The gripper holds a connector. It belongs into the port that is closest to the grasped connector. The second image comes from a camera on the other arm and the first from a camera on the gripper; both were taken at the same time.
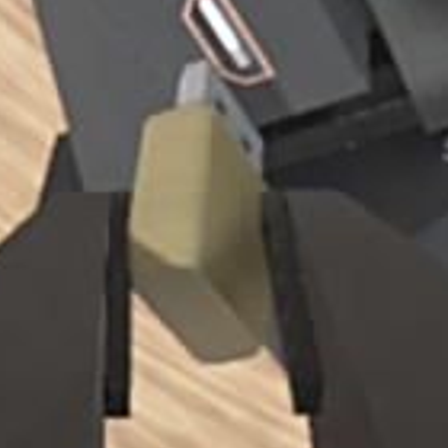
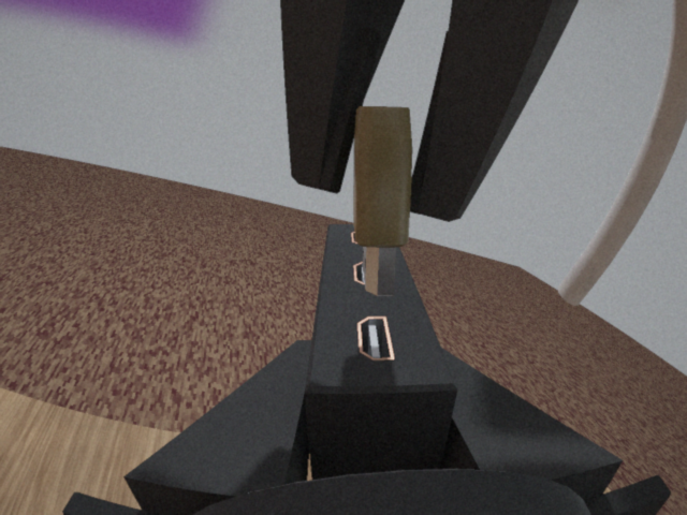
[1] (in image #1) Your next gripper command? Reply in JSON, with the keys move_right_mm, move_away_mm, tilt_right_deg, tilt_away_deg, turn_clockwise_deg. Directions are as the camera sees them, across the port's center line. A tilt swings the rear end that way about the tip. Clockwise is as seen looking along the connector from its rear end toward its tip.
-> {"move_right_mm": 0.0, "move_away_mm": 0.1, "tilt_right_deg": 0, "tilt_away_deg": 0, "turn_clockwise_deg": 0}
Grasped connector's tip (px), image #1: [218, 105]
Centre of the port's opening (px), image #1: [224, 38]
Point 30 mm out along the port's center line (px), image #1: [206, 227]
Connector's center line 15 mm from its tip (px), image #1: [208, 204]
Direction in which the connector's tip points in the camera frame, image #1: [0.10, -0.58, 0.81]
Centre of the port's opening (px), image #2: [374, 336]
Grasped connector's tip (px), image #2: [376, 279]
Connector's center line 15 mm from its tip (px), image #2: [379, 196]
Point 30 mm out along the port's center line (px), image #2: [379, 178]
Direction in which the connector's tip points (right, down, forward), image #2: [0.00, 0.94, 0.34]
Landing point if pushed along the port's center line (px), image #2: [374, 336]
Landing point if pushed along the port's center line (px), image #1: [224, 38]
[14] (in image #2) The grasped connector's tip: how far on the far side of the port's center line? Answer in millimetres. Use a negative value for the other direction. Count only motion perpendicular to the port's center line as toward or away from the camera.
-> 0
